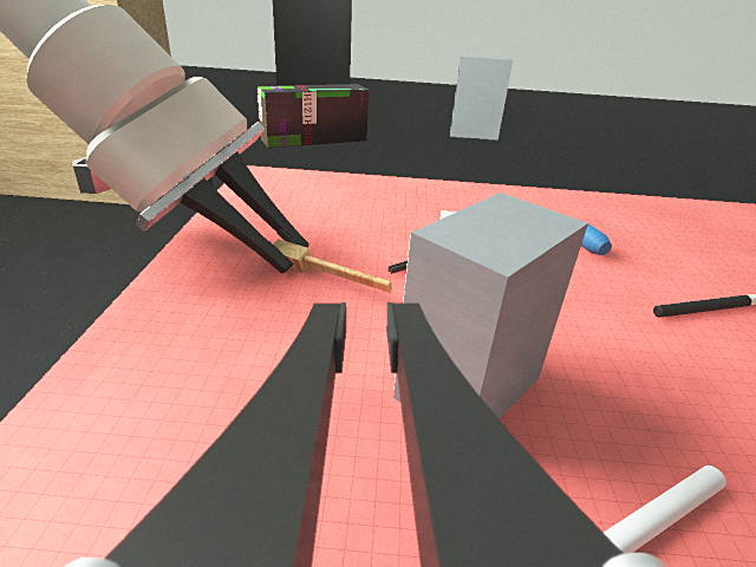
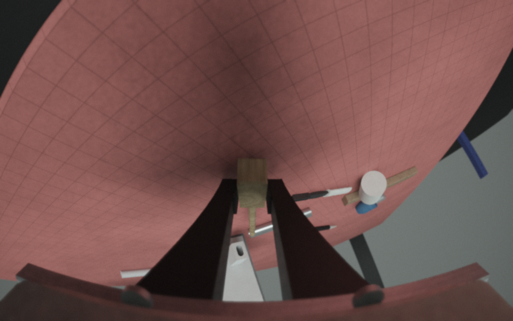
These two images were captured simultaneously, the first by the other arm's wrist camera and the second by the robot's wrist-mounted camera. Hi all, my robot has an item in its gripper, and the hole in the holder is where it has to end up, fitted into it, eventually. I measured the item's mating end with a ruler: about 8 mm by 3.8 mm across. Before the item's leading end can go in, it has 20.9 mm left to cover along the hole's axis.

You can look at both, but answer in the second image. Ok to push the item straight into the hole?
Not yet. Swing the item's rear end 14 deg right and 2 deg toward the top of the picture, pivoting on its tip. Twist it 18 deg counterclockwise, as seen from its rear end. Shift the item 4.1 mm left and 9.9 mm toward the bottom of the picture. Then guide it straight in.
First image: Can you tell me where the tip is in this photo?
[390, 287]
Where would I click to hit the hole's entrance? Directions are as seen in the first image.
[411, 295]
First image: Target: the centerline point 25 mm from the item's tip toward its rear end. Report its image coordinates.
[352, 275]
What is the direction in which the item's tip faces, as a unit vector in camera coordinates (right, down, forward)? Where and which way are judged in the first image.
[0.87, 0.26, -0.42]
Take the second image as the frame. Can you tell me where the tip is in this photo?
[252, 230]
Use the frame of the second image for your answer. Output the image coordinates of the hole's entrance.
[239, 250]
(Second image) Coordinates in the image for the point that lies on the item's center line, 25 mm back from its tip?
[252, 219]
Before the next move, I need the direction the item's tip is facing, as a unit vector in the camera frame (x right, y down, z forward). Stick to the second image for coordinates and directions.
[-0.02, 0.52, 0.85]
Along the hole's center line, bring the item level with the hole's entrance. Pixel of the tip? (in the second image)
[245, 238]
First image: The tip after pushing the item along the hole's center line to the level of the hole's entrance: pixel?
[418, 303]
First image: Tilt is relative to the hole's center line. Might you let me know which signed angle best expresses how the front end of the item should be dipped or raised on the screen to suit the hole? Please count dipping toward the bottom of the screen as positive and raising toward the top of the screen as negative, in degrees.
+11°
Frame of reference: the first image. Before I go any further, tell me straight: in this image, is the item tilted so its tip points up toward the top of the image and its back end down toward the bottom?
Yes
